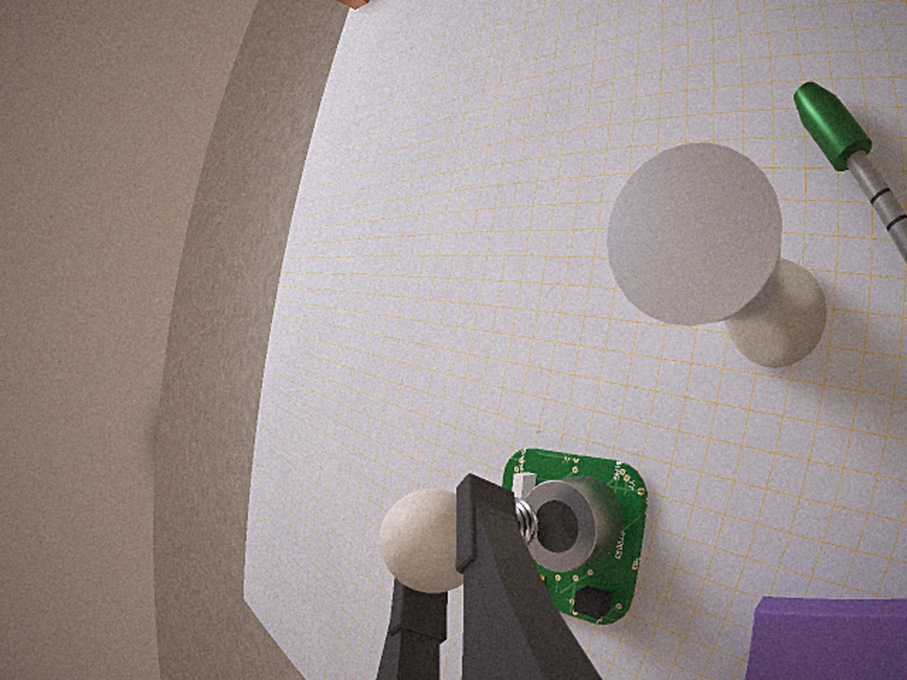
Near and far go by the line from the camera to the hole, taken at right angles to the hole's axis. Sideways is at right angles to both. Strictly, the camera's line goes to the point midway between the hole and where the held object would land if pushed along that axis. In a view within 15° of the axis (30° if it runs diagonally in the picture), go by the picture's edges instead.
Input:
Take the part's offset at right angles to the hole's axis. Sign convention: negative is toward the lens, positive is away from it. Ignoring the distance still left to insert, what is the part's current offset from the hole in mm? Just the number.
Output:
2

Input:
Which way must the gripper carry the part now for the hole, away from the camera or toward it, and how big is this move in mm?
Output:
Toward the camera, 2 mm.

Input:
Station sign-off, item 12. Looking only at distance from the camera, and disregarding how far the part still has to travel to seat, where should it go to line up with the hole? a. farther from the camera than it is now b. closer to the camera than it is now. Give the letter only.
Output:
b

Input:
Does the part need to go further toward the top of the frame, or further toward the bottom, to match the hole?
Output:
Further toward the bottom
